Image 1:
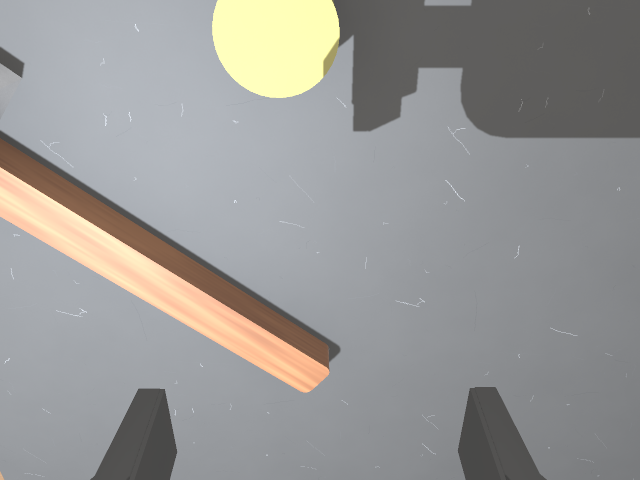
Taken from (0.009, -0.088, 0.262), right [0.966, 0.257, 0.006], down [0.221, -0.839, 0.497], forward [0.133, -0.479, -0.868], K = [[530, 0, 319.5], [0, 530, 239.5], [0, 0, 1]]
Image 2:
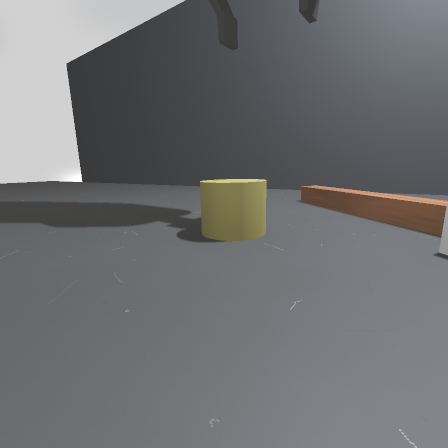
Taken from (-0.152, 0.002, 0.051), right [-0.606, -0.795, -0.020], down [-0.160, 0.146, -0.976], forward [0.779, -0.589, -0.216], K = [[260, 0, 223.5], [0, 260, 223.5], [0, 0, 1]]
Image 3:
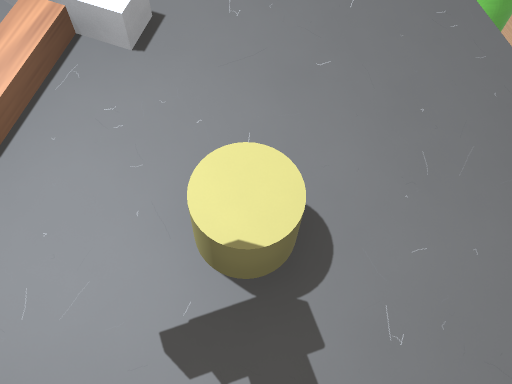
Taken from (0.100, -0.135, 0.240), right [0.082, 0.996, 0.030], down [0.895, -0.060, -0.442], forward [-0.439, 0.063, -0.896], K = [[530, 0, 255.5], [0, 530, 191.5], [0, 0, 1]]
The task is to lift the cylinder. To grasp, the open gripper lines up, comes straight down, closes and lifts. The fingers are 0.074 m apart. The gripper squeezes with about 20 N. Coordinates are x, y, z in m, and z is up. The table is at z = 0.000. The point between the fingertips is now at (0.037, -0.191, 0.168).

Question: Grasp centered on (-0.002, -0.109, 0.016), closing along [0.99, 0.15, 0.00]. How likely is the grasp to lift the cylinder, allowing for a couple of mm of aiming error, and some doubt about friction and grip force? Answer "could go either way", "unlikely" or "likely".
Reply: likely
